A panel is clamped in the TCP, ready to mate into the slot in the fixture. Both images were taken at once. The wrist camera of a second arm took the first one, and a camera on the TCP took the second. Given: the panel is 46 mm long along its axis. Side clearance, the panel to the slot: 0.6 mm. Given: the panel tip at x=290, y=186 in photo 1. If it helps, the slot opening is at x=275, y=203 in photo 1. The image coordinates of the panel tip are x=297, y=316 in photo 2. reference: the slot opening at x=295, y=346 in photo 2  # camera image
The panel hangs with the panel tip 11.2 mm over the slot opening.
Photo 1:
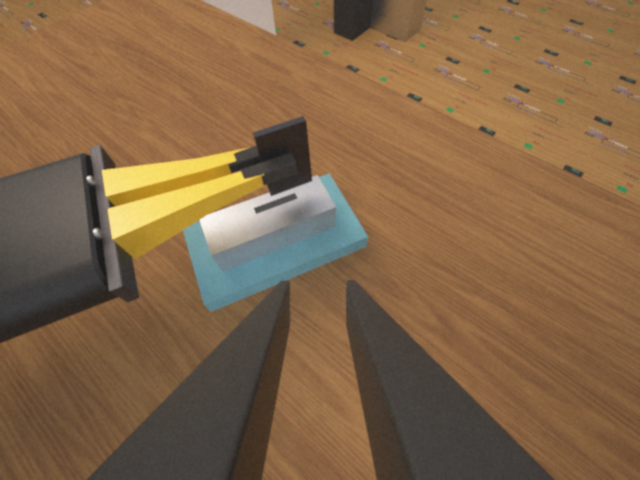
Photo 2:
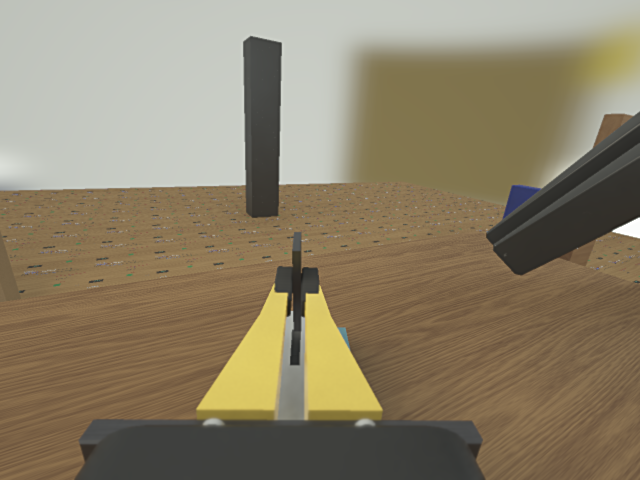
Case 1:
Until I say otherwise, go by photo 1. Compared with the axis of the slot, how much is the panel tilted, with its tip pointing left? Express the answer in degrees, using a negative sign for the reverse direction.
-0.9

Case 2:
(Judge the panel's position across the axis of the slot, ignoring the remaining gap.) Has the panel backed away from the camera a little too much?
Yes

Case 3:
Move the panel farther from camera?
No

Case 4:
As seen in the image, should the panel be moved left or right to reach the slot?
Left

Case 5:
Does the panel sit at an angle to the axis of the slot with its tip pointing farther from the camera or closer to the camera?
closer

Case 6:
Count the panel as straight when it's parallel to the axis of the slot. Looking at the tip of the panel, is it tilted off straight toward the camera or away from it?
Toward
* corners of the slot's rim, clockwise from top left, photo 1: x=253, y=208, x=294, y=192, x=297, y=198, x=256, y=214
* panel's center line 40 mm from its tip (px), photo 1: x=281, y=135
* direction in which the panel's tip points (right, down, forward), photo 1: [0.05, 0.53, 0.84]
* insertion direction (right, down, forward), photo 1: [0.03, 0.50, 0.87]
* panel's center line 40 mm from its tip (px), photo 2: x=297, y=250
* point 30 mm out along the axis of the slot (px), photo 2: x=298, y=297
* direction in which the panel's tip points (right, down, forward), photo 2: [-0.02, 0.94, 0.34]
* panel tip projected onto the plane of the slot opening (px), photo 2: x=297, y=332
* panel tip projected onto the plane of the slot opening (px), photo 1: x=292, y=197

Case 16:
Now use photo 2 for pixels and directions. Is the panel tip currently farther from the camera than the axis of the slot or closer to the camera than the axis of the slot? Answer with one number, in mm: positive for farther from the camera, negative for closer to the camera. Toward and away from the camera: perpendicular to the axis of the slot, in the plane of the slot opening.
11.5

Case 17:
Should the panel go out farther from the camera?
No

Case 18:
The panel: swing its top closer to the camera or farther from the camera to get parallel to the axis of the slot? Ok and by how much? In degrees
farther, 0.3°
